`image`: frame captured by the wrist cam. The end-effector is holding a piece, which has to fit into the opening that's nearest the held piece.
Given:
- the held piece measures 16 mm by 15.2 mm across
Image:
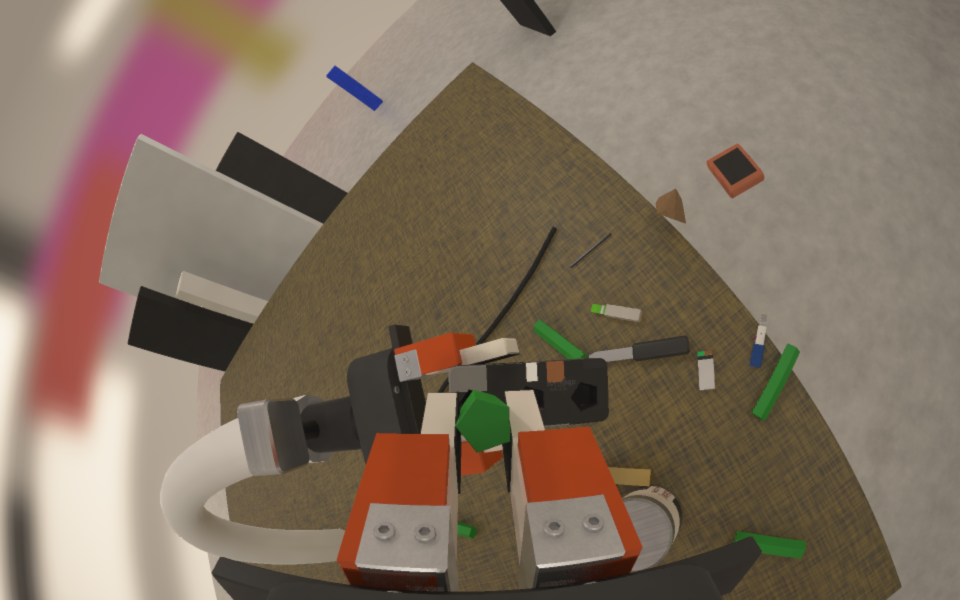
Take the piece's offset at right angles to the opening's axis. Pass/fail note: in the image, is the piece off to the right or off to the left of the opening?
Off to the right
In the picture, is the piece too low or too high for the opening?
It's too high in the picture.
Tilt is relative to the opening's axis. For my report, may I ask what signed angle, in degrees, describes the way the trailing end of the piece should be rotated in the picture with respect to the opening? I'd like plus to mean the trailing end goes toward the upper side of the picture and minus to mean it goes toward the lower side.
-4°
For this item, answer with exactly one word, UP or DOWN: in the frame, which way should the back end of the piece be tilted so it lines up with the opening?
DOWN
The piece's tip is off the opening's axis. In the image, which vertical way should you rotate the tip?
Up
